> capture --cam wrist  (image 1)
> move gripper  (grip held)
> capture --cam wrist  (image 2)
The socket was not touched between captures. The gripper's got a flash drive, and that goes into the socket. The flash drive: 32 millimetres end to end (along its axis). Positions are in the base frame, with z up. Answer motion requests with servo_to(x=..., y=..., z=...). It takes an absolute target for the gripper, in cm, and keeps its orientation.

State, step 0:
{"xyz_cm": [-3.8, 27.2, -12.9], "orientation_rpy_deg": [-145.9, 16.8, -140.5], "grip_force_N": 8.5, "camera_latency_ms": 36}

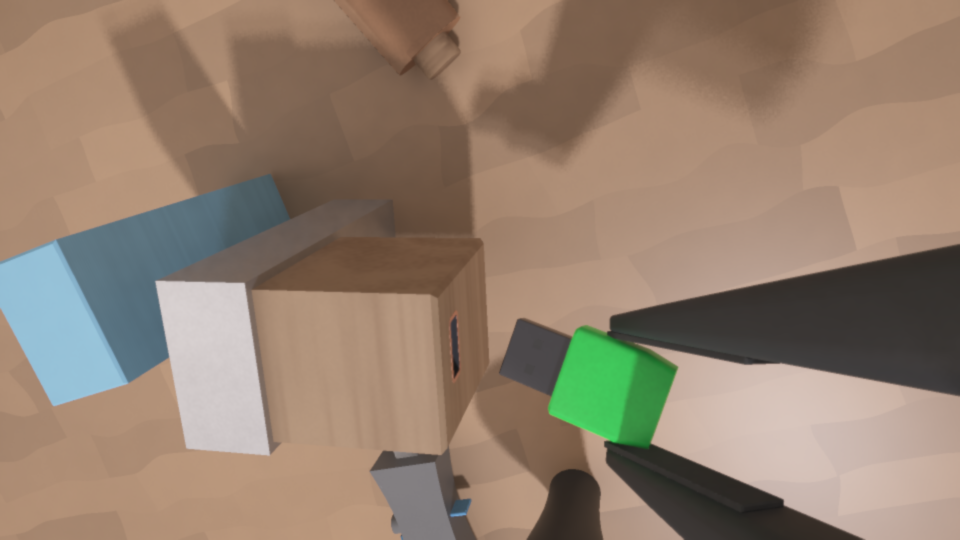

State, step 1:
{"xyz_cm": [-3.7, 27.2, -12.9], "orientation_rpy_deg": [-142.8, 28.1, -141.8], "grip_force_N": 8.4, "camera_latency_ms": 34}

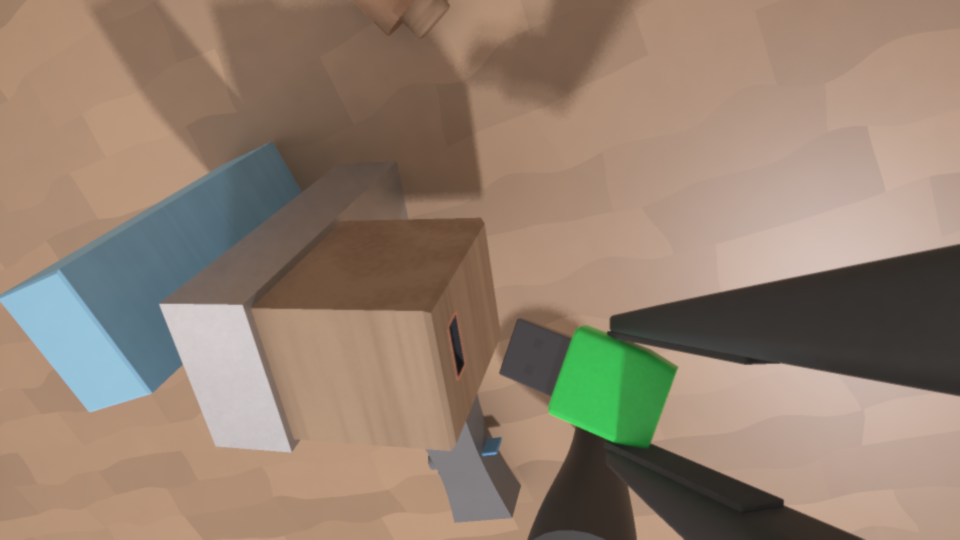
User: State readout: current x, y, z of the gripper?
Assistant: [-3.7, 27.2, -12.9]
